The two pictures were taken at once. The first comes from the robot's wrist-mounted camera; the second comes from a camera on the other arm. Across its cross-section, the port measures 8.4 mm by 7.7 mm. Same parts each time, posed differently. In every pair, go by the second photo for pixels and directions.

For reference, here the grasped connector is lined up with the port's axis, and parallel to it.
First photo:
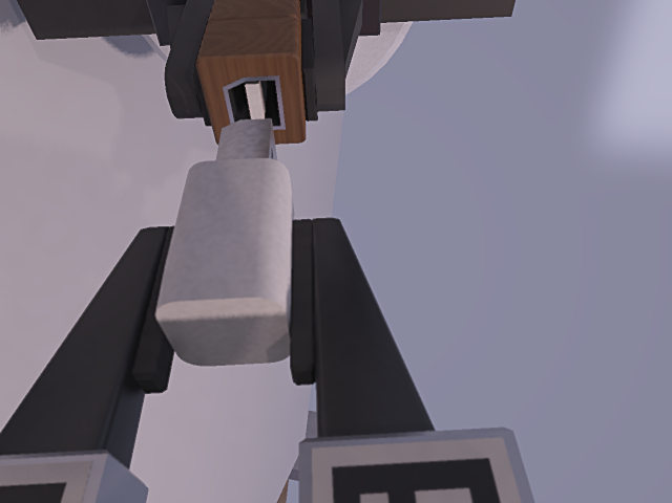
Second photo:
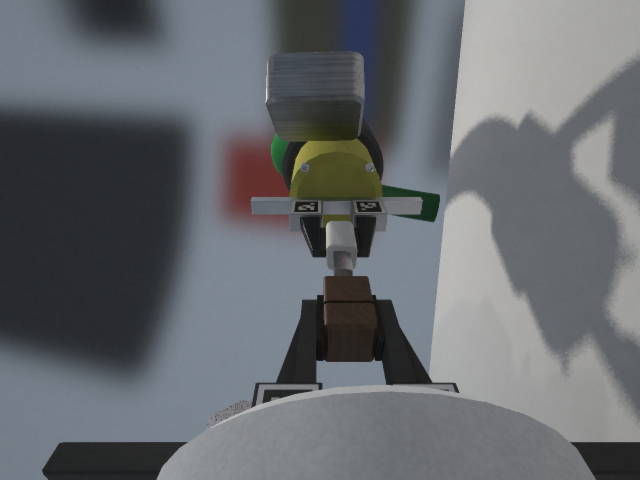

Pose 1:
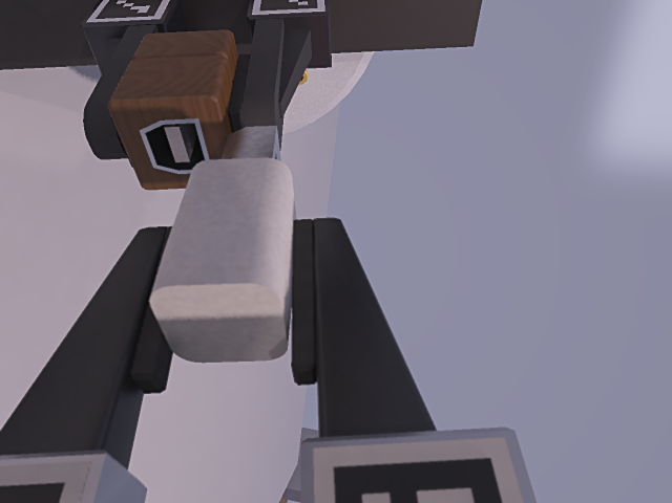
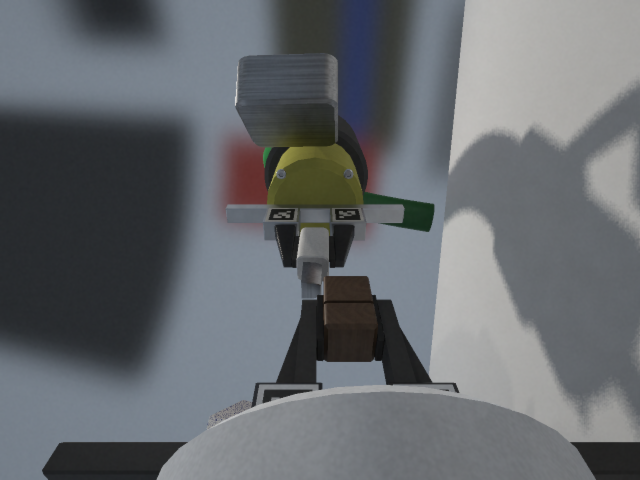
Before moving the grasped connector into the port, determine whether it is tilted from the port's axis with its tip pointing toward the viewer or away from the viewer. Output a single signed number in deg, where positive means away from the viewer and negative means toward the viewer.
3
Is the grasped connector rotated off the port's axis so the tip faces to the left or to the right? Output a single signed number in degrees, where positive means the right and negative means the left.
-2
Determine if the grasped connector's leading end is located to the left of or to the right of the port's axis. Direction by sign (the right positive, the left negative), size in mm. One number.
-12
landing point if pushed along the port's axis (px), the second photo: [311, 293]
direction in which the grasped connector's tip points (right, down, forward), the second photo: [-0.03, 0.57, -0.82]

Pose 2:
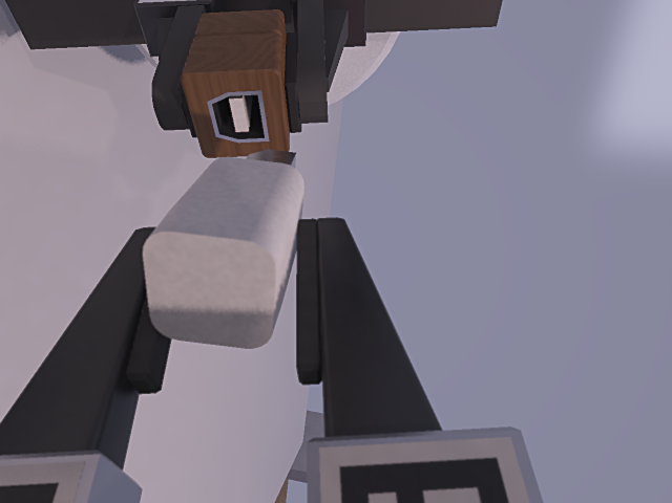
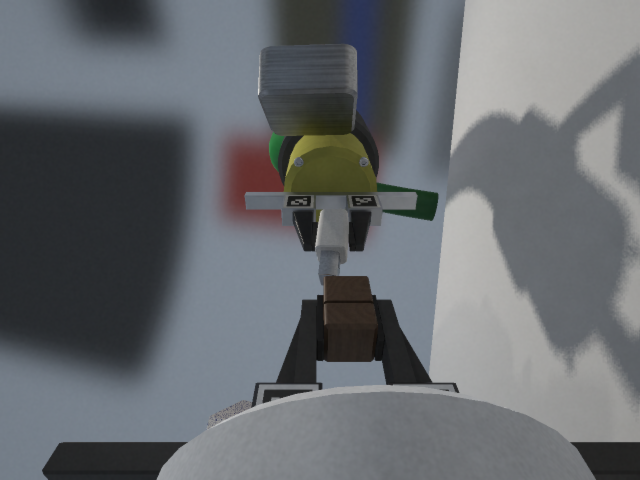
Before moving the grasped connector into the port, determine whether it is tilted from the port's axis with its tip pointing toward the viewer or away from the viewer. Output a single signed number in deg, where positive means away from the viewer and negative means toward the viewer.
19
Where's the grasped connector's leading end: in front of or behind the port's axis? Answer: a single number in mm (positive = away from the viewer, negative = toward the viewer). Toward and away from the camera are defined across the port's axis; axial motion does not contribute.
3
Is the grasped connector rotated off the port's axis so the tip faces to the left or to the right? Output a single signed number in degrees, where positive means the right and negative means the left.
-7
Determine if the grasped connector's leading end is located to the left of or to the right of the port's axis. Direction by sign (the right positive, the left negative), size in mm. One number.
-6
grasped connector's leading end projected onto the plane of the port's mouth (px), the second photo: [329, 299]
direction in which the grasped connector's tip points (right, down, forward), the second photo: [-0.10, 0.77, -0.62]

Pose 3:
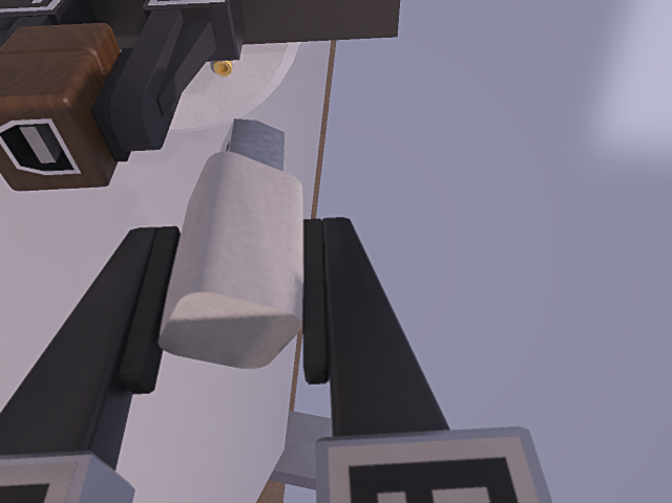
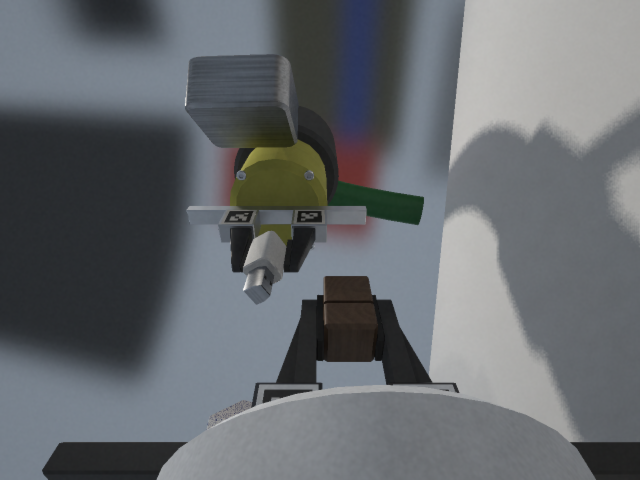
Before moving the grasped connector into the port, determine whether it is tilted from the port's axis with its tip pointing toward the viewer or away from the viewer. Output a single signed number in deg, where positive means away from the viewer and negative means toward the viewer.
0
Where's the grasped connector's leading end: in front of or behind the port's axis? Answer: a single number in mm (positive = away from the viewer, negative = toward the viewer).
3
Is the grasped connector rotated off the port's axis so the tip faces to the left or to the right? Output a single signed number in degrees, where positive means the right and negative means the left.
0
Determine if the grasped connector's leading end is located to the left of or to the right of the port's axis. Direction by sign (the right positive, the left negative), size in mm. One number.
-31
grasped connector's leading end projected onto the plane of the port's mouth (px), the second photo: [257, 294]
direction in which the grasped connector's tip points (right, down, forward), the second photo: [0.00, 0.52, -0.85]

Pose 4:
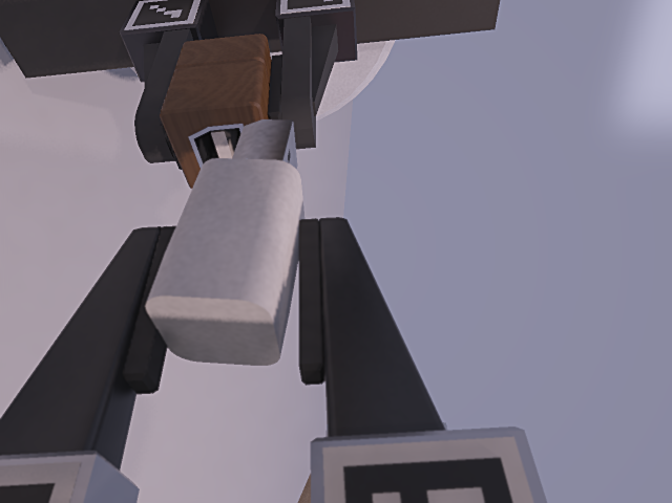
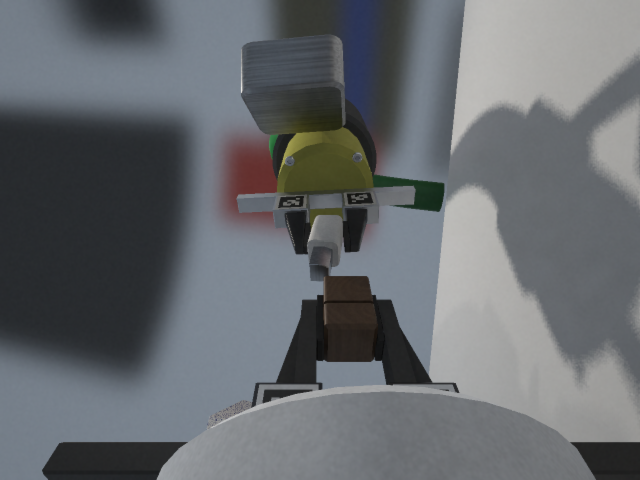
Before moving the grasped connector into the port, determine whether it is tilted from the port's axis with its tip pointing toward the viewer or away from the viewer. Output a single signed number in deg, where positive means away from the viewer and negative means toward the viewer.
1
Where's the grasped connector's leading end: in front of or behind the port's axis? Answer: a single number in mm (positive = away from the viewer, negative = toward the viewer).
-5
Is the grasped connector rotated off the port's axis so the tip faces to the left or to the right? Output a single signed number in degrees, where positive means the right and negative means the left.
-8
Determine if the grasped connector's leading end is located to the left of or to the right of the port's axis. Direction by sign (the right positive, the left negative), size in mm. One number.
-9
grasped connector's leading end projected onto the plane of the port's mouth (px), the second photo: [319, 282]
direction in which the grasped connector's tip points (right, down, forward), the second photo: [-0.13, 0.54, -0.83]
